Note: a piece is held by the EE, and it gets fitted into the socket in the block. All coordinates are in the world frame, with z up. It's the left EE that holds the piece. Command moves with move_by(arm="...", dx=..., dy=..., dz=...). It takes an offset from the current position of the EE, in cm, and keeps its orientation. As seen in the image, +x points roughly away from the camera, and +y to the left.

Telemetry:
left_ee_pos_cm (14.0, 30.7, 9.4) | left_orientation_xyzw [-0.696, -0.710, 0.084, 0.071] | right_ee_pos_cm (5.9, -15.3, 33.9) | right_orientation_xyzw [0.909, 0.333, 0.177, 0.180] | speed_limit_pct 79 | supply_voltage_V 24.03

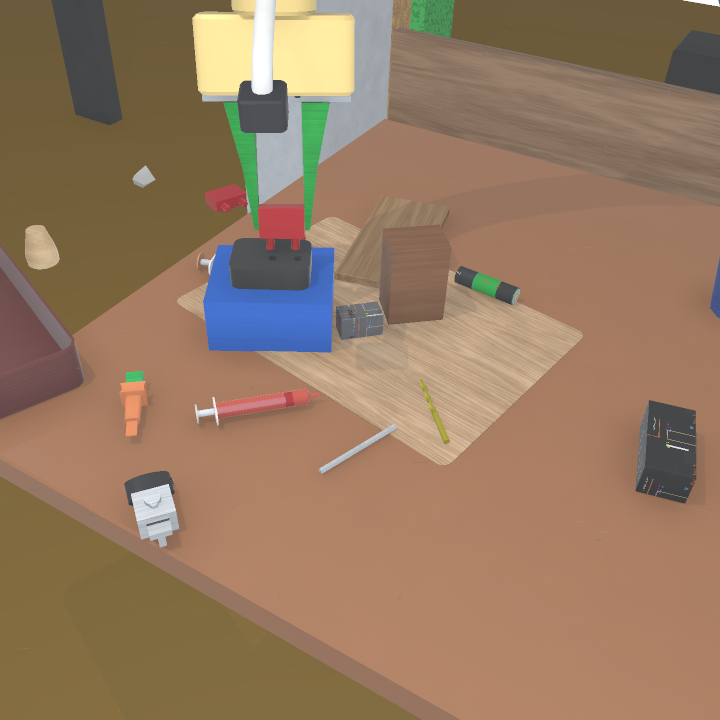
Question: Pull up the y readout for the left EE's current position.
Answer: 30.7
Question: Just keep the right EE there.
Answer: move_by(arm="right", dx=0.0, dy=0.0, dz=0.0)
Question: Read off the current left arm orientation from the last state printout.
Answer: [-0.696, -0.710, 0.084, 0.071]
